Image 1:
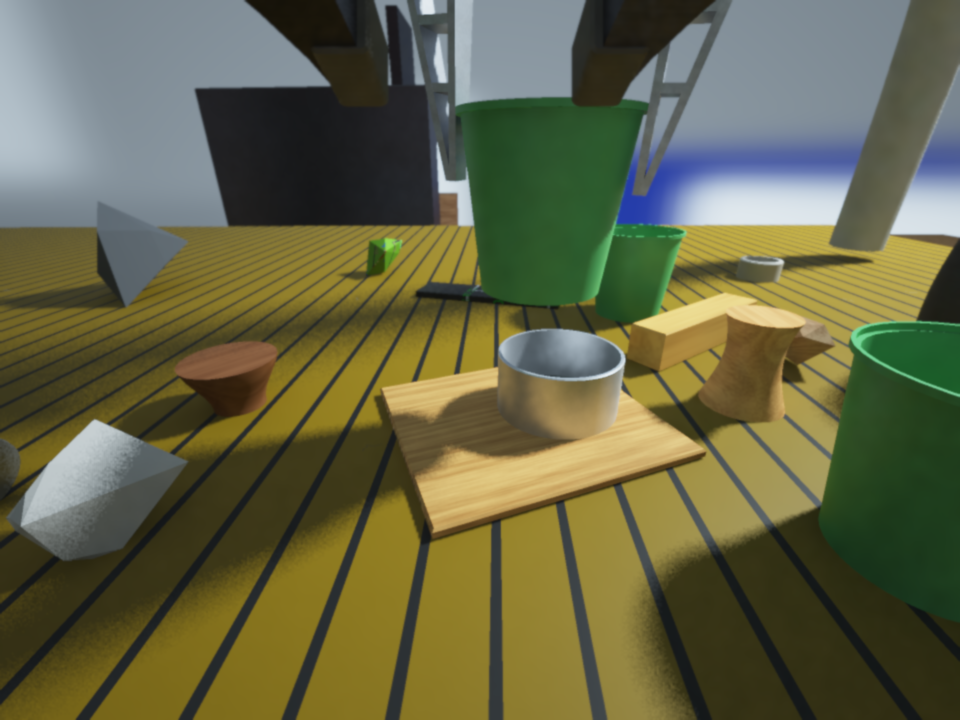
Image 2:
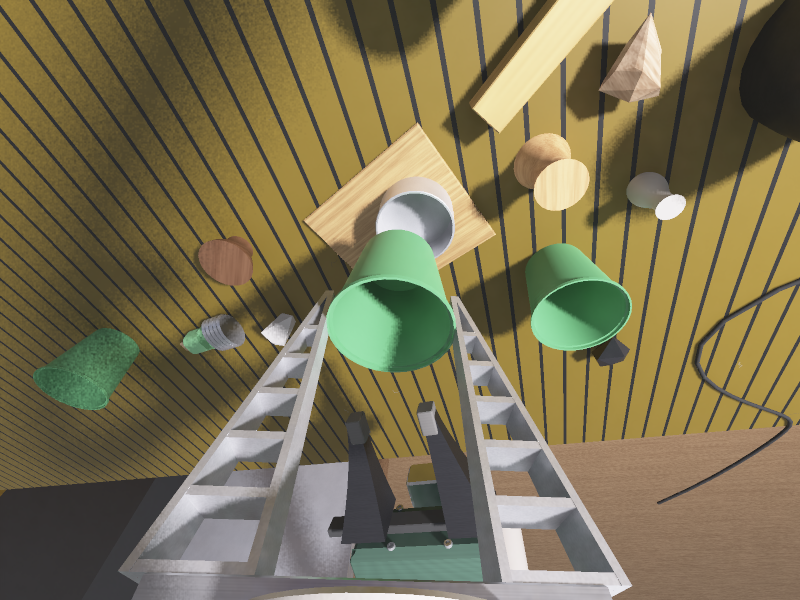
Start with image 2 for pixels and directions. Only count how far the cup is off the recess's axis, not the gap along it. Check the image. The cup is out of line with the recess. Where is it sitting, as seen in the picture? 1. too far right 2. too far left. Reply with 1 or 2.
2
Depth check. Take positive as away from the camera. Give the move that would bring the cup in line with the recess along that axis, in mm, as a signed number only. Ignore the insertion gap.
-7.8
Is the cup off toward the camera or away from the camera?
away from the camera
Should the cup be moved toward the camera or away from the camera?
toward the camera
